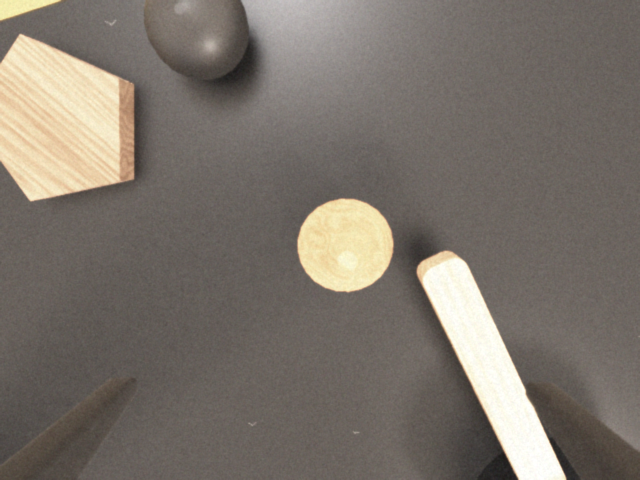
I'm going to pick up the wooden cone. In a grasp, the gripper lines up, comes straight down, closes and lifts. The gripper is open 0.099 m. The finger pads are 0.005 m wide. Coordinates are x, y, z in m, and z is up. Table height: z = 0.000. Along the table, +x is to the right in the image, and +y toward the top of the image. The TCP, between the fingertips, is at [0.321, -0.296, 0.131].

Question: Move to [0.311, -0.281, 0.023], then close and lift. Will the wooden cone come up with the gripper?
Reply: No

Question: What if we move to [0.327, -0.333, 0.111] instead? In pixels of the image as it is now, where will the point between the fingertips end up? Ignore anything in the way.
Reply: [348, 453]

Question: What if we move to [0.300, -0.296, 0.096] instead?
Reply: [269, 326]

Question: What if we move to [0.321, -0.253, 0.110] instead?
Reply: [330, 208]

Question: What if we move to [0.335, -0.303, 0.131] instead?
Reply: [385, 412]
